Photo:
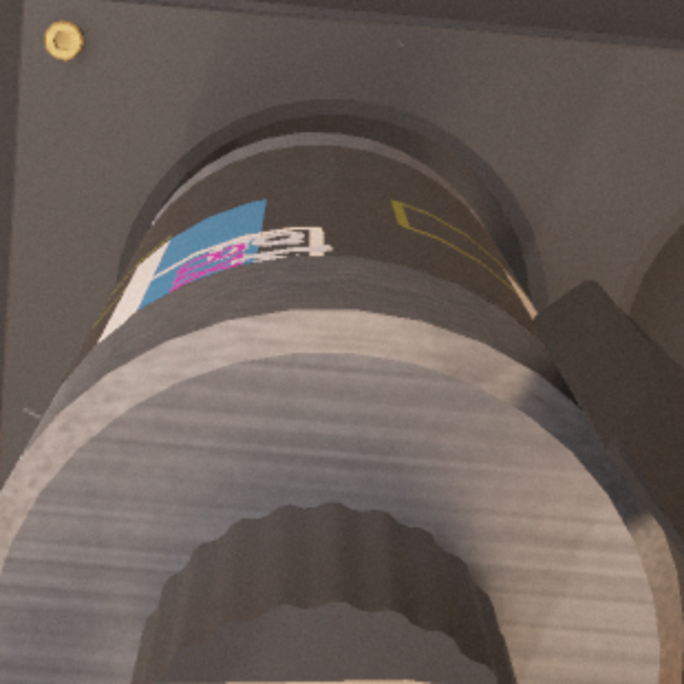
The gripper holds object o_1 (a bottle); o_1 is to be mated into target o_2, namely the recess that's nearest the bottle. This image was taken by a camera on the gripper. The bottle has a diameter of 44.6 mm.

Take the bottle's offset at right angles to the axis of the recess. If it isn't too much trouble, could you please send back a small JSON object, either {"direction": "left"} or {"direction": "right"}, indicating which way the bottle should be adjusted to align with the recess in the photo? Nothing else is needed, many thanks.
{"direction": "right"}
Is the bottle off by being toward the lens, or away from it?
Toward the lens, 3 mm.
